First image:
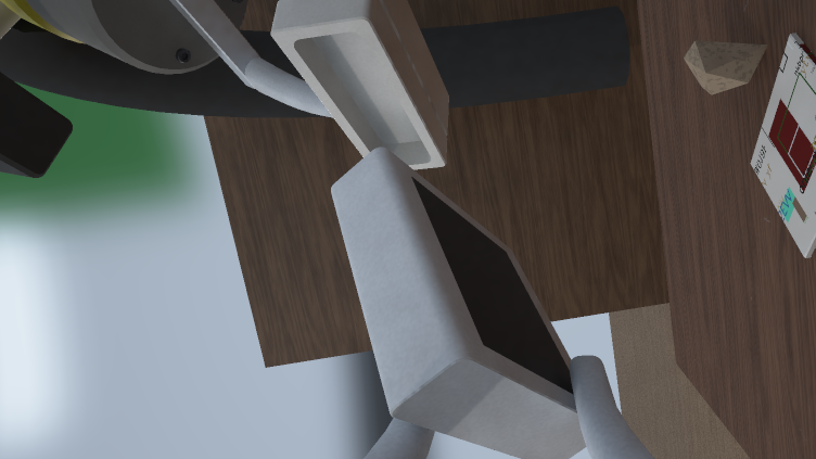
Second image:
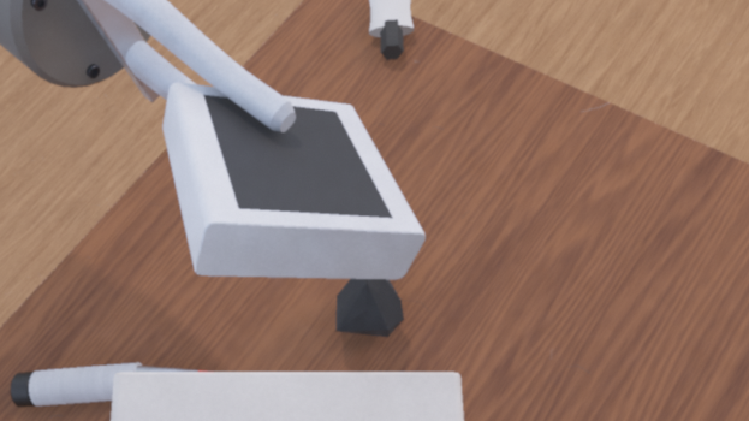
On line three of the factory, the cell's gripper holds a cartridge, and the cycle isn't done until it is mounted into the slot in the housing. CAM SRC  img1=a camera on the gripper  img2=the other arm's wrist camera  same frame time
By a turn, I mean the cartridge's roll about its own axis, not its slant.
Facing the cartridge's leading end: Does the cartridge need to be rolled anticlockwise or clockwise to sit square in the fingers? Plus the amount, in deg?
34 degrees anticlockwise
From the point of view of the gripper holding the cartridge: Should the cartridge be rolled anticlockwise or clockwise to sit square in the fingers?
clockwise
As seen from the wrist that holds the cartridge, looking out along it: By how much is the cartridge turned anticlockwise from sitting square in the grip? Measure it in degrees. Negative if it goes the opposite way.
+34
